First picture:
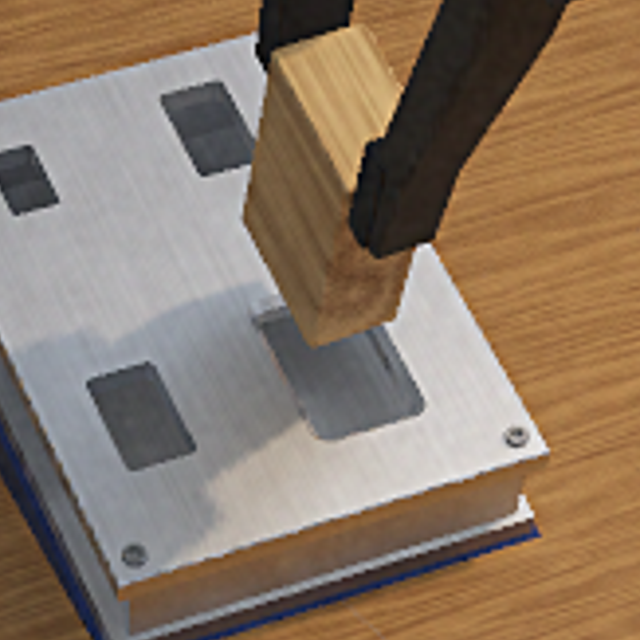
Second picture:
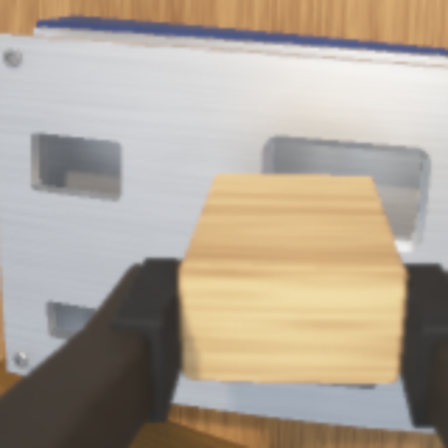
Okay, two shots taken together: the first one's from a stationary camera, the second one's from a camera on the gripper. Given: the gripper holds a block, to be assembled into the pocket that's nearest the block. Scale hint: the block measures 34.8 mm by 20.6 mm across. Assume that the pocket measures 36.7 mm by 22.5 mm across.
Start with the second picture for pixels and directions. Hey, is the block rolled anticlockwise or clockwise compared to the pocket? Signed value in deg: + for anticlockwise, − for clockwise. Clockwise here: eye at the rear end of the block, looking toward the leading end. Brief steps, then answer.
Across its leading end, its midline runs from (216, 217) to (369, 220)
Matched to the pocket, that would run from (216, 214) to (369, 223)
So it's rolled about 2° anticlockwise
Answer: 2
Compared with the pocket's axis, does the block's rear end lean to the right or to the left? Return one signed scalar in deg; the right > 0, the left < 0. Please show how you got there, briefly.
Leading end at (293, 219)
50 mm back along its center line: (292, 315)
If it were straight, that would be at (252, 312)
The difference has a component of 38.3 px to the right
At about 6.23 px/mm, that's 38.3 / 6.23 = 6.1 mm
Its rear end leans asin(6.1 / 50) = 7° that way, so its leading end points to the left
Answer: 7
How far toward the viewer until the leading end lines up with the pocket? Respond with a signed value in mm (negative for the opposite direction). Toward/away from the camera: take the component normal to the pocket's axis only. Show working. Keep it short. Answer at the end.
The second picture: leading end at (293, 219), pocket at (343, 195)
The first picture: leading end at (318, 268), pocket at (336, 357)
Let g be the gap along the axis, d the offset away from the second picture's camera, and s the offset to the right in the second picture
s ≈ -9.2 mm
In the second picture it looks 7.9 mm out along the axis: 0.28 g + 0.96 d + 0.08 s = 7.9
In the first picture it looks 17.6 mm out along the axis: 0.64 g - 0.21 d - 0.74 s = 17.6
Solving: g = 18.1 mm, d = 3.7 mm
Answer: 3.7
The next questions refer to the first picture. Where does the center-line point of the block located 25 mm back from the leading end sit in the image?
(334, 197)
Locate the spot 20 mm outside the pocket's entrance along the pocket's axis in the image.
(344, 295)
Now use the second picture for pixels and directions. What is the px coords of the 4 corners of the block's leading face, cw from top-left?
(216, 174), (371, 178), (367, 261), (216, 258)
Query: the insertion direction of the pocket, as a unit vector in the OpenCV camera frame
[0.13, -0.14, 0.98]
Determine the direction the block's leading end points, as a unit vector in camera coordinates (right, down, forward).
[0.00, -0.15, 0.99]
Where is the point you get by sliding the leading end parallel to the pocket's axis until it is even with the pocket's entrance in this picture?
(302, 196)
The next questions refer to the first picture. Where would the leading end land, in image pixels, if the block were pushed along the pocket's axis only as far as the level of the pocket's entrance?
(311, 325)
